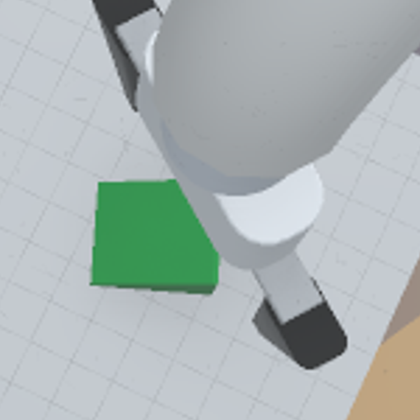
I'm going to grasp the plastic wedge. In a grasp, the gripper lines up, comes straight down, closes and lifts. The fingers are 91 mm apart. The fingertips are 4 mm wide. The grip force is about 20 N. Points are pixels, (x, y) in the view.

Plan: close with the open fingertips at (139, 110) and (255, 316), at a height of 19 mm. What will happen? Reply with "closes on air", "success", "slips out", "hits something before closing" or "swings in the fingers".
slips out
